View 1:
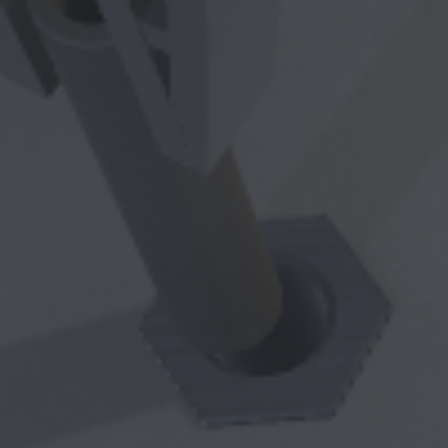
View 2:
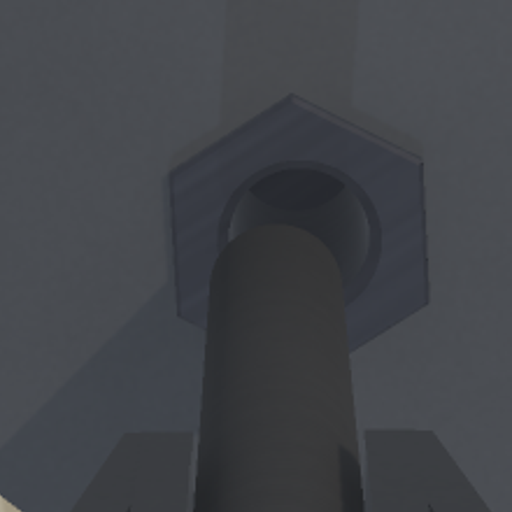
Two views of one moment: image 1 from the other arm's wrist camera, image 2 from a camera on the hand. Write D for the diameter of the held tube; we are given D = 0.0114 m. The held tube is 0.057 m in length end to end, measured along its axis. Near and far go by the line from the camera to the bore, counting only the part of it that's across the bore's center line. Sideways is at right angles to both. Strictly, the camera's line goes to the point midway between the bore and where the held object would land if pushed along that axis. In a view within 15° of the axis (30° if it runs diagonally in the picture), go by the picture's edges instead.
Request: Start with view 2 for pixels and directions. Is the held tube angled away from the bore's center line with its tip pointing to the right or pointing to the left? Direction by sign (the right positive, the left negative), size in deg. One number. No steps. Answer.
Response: 0

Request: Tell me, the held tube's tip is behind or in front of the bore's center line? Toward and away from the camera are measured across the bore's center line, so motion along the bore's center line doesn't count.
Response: behind

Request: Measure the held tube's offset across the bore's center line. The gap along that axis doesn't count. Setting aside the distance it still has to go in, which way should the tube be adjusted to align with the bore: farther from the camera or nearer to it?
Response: Nearer

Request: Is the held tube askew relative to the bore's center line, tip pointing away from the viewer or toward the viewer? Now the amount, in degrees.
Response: 0 degrees
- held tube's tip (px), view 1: [225, 302]
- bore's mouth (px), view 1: [264, 315]
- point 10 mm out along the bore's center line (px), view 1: [247, 270]
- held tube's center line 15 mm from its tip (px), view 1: [196, 230]
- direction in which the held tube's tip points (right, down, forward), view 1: [0.05, 0.37, 0.93]
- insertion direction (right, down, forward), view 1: [0.05, 0.37, 0.93]
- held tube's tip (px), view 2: [275, 288]
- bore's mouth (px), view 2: [299, 240]
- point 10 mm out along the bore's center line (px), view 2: [301, 280]
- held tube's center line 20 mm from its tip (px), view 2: [277, 382]
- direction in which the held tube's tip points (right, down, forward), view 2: [0.00, -0.09, 1.00]
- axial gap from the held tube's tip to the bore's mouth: 5 mm
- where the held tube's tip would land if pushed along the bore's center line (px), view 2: [275, 266]
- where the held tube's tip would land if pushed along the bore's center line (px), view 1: [234, 325]
